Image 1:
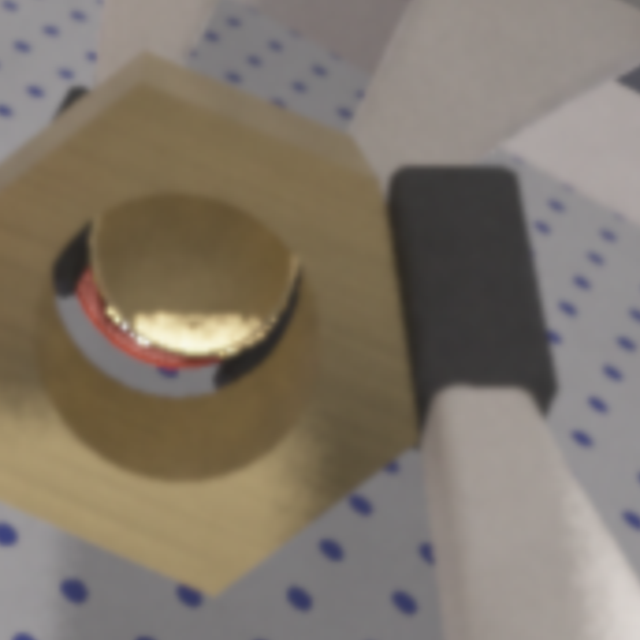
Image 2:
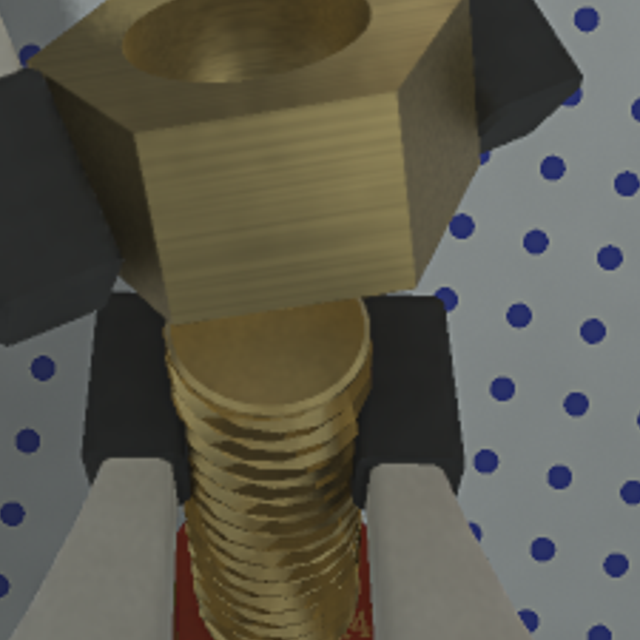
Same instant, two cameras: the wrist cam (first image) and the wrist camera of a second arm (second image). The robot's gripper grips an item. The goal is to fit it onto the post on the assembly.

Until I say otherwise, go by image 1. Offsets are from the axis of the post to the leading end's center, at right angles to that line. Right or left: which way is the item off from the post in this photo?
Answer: It's off to the left.

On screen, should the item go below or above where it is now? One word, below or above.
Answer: above

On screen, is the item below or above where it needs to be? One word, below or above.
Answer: below

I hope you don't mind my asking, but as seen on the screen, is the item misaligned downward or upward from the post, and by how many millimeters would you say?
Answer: Downward, 1.6 mm

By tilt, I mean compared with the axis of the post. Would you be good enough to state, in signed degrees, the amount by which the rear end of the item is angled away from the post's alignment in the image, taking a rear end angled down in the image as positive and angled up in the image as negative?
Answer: +15°
